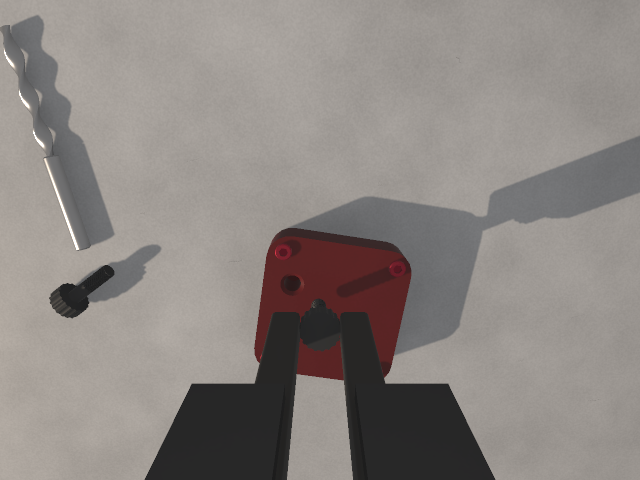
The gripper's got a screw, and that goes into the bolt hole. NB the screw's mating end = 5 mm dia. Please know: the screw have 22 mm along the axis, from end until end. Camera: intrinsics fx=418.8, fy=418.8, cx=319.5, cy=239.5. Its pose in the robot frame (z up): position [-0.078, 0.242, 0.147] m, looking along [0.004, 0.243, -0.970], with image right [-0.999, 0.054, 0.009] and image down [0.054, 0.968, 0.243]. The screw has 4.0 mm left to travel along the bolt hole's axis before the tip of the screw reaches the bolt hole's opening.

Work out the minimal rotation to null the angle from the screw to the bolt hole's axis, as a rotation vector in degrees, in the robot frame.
[-3, 1, 0]
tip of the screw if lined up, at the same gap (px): (291, 288)
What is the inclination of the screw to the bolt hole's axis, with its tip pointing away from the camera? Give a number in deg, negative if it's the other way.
+3
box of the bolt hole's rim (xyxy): [283, 276, 300, 292]
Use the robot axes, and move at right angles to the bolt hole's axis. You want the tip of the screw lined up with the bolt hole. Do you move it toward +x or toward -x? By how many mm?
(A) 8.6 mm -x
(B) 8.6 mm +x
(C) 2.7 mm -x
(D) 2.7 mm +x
B
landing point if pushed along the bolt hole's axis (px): (318, 300)
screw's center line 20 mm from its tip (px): (320, 329)
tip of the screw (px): (318, 305)
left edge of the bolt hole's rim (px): (283, 284)
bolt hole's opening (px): (292, 284)
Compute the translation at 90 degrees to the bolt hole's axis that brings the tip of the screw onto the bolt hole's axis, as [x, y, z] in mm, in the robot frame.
[8.6, -6.4, 0.0]
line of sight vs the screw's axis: 20°
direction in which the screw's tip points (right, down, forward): [-0.03, -0.19, 0.98]
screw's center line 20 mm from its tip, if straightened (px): (318, 332)
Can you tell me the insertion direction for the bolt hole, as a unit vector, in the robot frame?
[0.00, 0.00, -1.00]
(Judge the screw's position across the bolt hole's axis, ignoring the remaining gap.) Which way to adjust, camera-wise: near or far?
Near.
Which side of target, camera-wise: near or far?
Far.
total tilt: 3°
